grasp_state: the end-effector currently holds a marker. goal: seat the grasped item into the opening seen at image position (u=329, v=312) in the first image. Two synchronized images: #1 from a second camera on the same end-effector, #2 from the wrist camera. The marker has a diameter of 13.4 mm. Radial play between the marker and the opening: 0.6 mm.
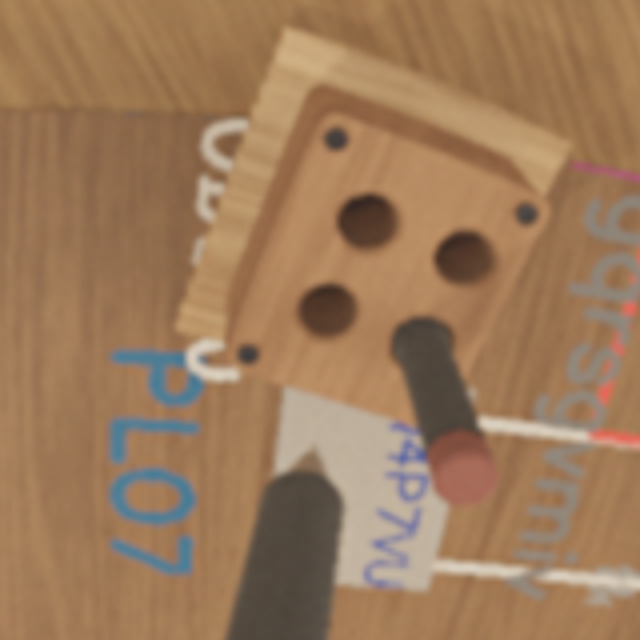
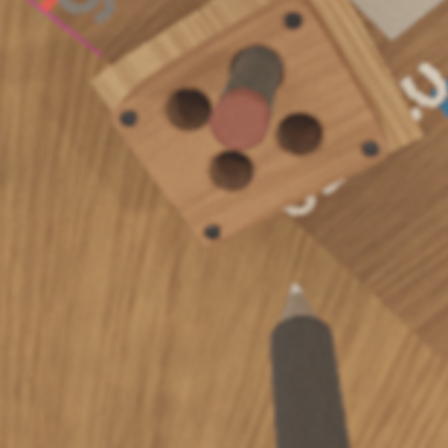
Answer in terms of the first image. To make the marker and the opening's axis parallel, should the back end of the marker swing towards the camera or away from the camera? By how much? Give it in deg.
4° away
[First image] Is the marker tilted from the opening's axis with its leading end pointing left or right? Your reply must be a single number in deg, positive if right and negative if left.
8
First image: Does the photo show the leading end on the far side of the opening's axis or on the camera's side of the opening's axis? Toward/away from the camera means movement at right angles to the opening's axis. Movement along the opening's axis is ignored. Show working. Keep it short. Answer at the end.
The first image: leading end at (313, 448), opening at (329, 312)
The second image: leading end at (295, 286), opening at (299, 135)
Let g be the gap along the axis, d the offset away from the first image's camera, and s the offset to the right in the first image
s ≈ -6.8 mm
In the first image it looks 22.3 mm out along the axis: 0.41 g + 0.91 d + 0.03 s = 22.3
In the second image it looks 34.2 mm out along the axis: 0.29 g - 0.84 d - 0.45 s = 34.2
Solving: g = 77.7 mm, d = -10.3 mm
=> camera's side
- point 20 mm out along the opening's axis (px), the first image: (335, 348)
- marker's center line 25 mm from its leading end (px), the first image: (298, 527)
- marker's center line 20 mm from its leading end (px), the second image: (301, 343)
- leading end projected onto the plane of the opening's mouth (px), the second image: (300, 171)
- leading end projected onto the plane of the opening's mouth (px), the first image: (294, 277)
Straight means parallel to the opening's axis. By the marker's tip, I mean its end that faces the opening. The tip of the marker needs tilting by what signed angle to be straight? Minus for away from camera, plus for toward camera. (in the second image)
-7°
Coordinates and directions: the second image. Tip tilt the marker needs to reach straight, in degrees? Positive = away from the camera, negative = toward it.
+7°
